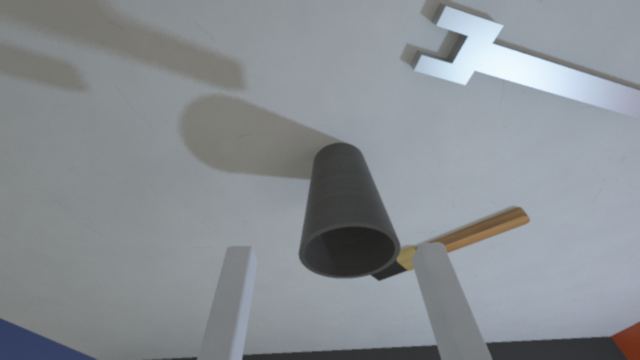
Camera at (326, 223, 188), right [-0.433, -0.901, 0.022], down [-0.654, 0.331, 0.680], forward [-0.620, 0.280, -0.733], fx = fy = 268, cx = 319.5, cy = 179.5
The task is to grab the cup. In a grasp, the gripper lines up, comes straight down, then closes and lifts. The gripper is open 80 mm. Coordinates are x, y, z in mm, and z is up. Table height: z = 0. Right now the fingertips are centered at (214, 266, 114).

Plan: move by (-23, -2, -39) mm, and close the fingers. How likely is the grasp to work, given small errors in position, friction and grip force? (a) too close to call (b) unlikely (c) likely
c

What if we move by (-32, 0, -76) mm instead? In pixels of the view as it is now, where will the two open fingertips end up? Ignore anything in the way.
(294, 188) and (395, 187)

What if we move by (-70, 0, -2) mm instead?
(317, 302) and (435, 299)
